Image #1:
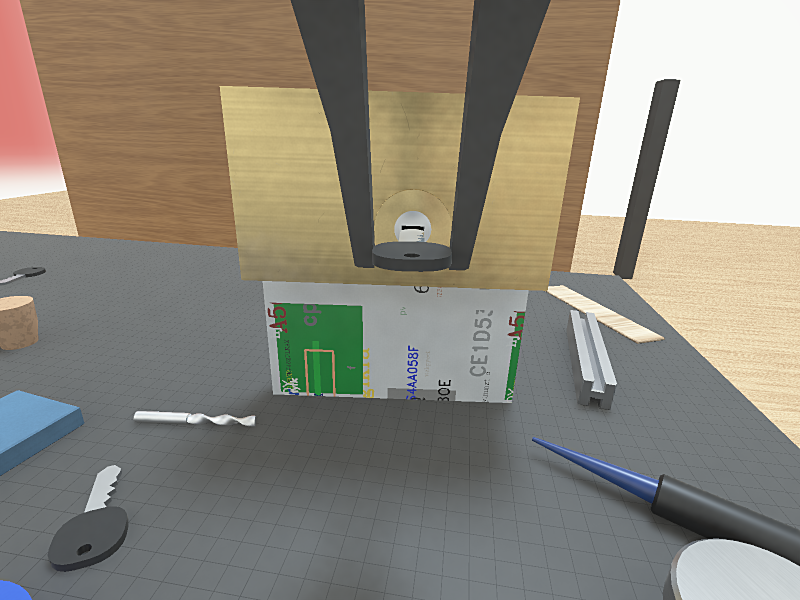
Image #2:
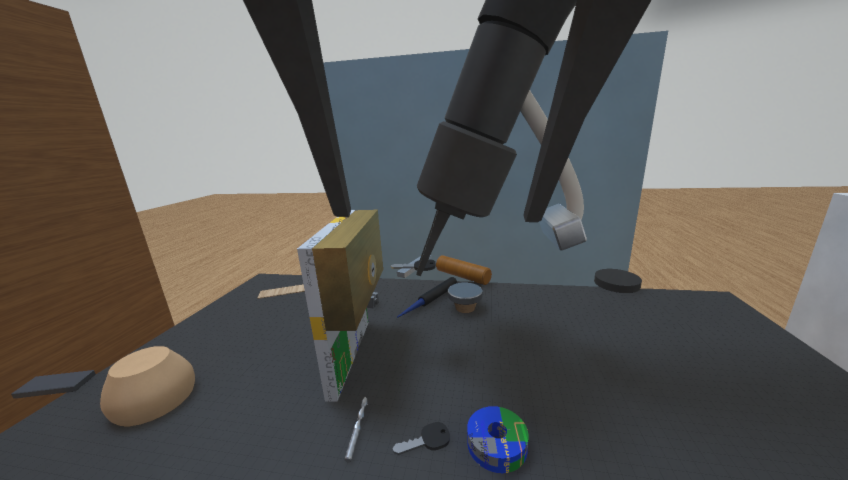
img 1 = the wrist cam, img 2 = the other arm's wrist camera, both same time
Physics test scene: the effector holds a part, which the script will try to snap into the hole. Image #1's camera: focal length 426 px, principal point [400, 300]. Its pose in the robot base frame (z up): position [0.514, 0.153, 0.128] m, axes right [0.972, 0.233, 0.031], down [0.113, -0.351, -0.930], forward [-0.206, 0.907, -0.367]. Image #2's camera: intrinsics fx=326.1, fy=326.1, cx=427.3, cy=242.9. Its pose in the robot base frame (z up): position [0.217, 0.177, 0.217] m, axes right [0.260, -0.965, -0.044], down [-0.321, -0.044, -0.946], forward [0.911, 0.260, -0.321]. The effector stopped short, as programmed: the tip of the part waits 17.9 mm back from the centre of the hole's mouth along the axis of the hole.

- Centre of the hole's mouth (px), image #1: [412, 229]
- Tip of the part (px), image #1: [412, 232]
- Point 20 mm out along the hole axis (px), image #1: [413, 242]
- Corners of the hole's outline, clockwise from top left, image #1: [401, 225], [424, 226], [424, 233], [401, 232]
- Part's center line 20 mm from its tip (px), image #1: [412, 244]
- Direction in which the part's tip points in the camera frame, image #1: [0.03, -0.34, 0.94]
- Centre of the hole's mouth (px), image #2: [373, 269]
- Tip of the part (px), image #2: [391, 266]
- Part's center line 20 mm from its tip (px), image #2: [411, 265]
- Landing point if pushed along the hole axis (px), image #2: [372, 267]
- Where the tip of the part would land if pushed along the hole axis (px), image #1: [412, 221]
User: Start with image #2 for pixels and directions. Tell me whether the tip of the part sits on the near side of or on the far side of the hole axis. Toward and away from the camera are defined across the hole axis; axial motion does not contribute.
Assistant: Near side
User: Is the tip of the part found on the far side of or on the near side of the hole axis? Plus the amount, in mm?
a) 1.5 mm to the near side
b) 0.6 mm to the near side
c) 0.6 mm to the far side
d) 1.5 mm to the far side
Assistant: a
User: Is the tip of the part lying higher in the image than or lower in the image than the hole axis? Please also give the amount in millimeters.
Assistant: 2.6 mm higher
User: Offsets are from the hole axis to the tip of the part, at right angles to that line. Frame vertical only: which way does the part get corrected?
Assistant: Toward the bottom
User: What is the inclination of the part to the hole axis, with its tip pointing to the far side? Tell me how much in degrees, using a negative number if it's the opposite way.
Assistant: 1
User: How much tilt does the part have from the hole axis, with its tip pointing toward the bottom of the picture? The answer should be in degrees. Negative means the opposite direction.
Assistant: 1
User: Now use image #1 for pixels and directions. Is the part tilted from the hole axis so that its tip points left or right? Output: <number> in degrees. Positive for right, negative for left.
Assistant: 1
